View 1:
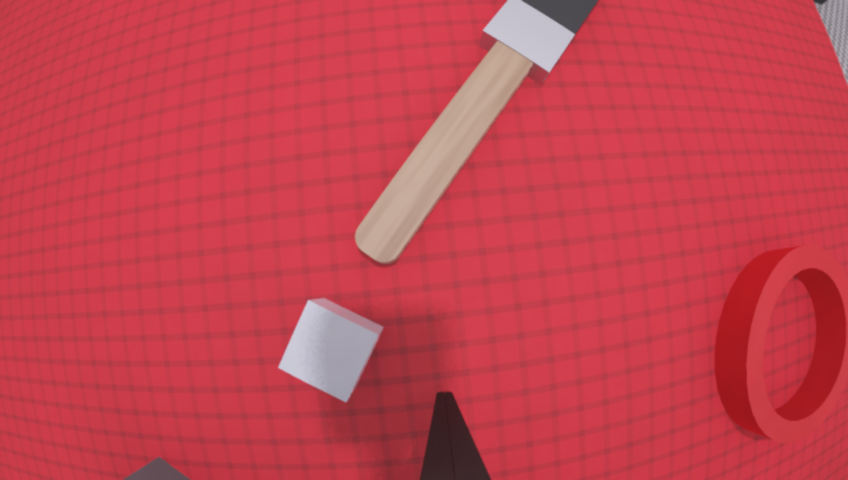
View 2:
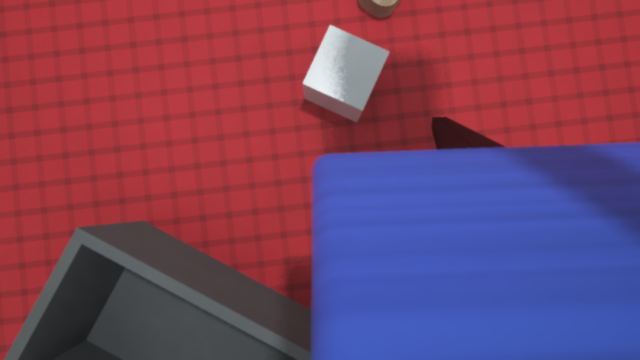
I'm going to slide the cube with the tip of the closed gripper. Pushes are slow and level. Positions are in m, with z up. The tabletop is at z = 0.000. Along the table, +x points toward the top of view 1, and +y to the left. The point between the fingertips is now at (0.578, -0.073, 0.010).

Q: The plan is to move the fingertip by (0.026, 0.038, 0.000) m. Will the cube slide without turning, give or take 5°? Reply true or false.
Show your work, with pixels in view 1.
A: The push goes from (444, 395) to (341, 326).
In view 1, it goes mostly left.
The center of mass is at (334, 346).
The push's line passes above the center of mass.
Pushing left, above the center of mass, turns it counterclockwise.
Answer: false

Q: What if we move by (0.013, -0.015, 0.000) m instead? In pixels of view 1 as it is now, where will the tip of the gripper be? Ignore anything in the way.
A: (485, 360)

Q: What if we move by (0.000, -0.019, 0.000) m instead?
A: (494, 393)
